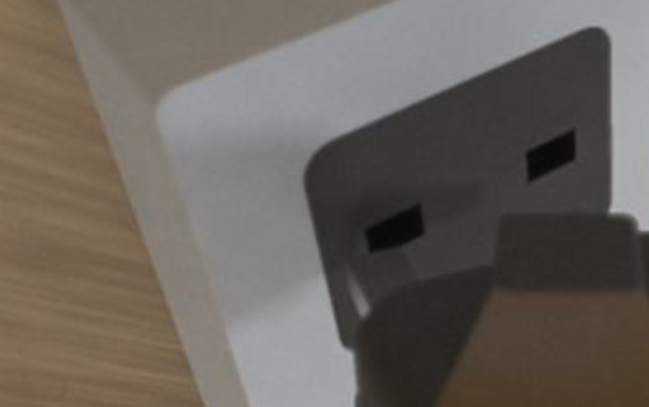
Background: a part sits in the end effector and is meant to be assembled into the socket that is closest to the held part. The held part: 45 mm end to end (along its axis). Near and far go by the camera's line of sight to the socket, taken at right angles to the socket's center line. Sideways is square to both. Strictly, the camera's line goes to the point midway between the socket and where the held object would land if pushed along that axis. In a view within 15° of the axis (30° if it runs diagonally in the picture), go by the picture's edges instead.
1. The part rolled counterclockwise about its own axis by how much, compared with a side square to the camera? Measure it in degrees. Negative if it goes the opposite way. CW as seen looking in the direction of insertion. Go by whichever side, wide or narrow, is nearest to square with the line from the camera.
-25
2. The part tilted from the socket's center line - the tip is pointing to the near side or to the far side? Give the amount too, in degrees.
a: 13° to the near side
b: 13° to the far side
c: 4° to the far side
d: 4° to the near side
b
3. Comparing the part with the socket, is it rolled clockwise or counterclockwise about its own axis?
clockwise
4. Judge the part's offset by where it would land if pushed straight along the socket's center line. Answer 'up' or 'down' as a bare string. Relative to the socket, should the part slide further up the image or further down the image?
up
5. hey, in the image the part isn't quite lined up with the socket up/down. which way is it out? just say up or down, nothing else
down
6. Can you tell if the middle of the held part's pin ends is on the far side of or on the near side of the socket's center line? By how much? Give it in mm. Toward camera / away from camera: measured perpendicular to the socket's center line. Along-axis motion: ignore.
0.8 mm to the near side
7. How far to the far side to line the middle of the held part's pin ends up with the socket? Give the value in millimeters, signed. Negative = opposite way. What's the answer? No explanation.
+0.8
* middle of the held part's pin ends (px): [466, 244]
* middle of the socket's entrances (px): [476, 192]
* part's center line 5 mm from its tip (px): [481, 268]
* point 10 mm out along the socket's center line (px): [524, 238]
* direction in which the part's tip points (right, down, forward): [-0.39, -0.49, 0.78]
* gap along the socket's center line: 5.2 mm
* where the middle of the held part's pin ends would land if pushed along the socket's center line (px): [442, 220]
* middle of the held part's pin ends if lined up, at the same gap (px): [500, 216]
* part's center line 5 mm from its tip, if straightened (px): [490, 269]
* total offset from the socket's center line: 5.2 mm
